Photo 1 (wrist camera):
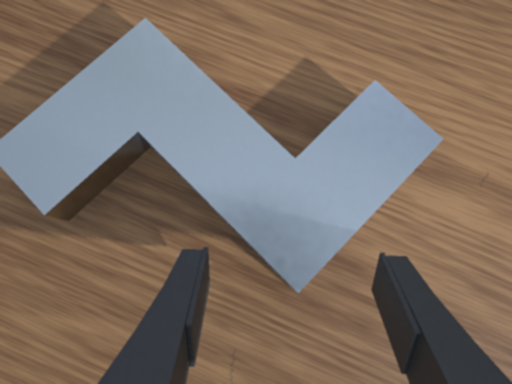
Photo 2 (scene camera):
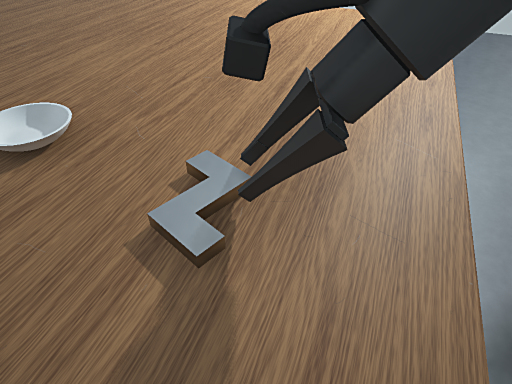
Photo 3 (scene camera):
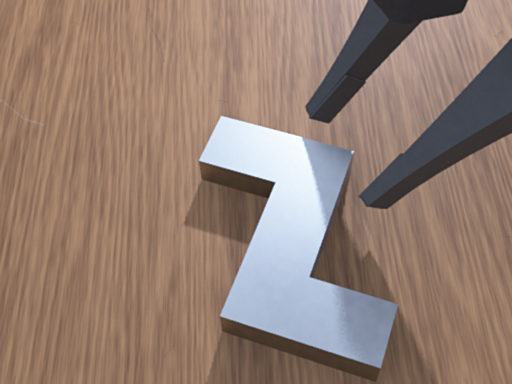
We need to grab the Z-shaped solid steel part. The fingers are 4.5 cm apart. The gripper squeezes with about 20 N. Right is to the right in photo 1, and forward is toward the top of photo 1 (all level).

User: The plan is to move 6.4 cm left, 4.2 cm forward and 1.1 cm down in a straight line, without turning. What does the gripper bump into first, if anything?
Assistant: The Z-shaped solid steel part
